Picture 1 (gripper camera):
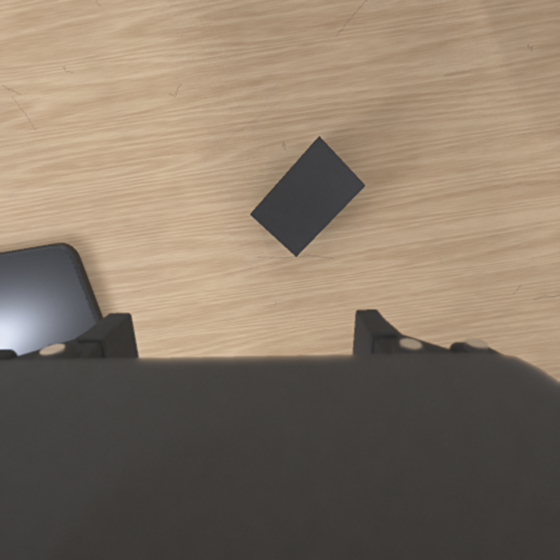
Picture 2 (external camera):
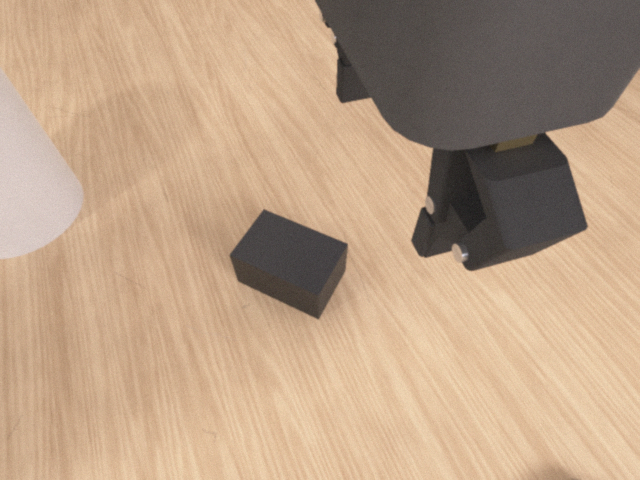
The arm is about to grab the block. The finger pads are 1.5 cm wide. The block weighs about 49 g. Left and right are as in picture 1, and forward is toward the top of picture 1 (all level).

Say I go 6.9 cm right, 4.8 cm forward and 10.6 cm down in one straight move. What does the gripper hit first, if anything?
The block
